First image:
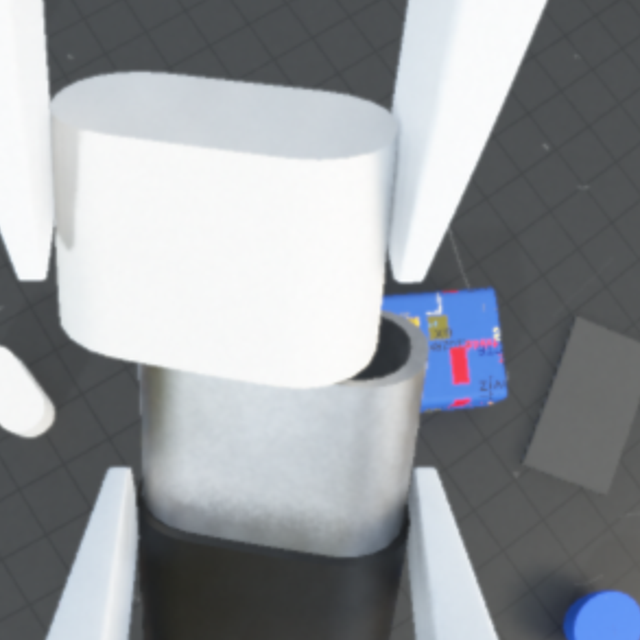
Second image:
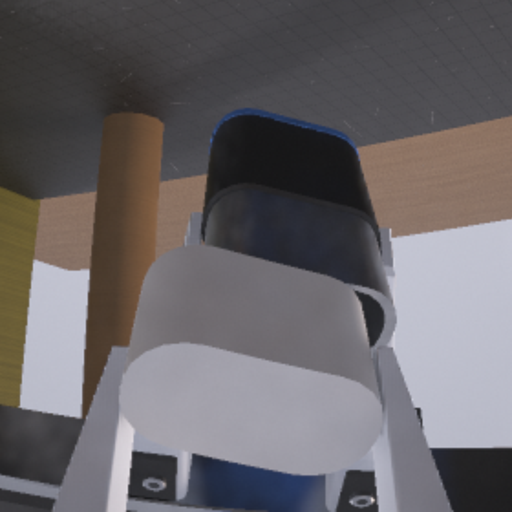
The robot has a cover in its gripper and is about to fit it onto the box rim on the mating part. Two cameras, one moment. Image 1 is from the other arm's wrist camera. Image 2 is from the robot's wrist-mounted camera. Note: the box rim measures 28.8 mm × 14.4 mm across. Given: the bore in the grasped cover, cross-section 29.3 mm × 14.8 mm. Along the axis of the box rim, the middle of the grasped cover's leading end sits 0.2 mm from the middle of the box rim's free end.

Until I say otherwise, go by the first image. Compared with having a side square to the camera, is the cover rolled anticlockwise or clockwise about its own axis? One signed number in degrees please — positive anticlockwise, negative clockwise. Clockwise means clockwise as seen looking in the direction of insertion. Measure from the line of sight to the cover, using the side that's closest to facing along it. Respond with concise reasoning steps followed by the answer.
Across its leading end, its midline runs from (69, 299) to (374, 349)
Square to the camera, that would run from (58, 319) to (374, 327)
So it's rolled about 15° clockwise
Answer: -15
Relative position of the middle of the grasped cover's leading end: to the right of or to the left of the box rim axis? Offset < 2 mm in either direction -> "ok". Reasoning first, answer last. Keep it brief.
Leading end at (216, 325), box rim at (283, 334)
Gap along the axis ≈ 0.2 mm
Pushed straight on, it lands at (216, 327)
Its miss has a component of 66.6 px to the left
Scale that way ≈ 10.12 px/mm
Offset = 66.6 / 10.12 = 6.6 mm
Answer: left
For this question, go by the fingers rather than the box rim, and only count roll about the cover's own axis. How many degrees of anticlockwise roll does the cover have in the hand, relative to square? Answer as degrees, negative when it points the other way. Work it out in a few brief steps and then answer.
Across its leading end, its midline runs from (69, 299) to (374, 349)
Square in the fingers, that would run from (57, 322) to (373, 323)
So it's rolled about 17° clockwise
Answer: -17
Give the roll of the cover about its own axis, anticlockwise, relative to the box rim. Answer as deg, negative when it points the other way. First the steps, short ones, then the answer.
Across its leading end, its midline runs from (69, 299) to (374, 349)
Matched to the box rim, that would run from (67, 300) to (375, 347)
So it's rolled about 1° clockwise
Answer: -1
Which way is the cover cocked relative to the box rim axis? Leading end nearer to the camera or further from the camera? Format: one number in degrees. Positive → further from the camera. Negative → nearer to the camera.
0
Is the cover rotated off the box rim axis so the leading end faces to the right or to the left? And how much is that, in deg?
0°
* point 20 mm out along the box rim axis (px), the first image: (293, 149)
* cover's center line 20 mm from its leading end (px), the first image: (220, 141)
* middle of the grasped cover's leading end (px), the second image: (252, 309)
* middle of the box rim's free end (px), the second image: (298, 316)
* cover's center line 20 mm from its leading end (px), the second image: (252, 399)
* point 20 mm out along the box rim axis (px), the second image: (305, 406)
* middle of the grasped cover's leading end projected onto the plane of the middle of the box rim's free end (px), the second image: (252, 308)
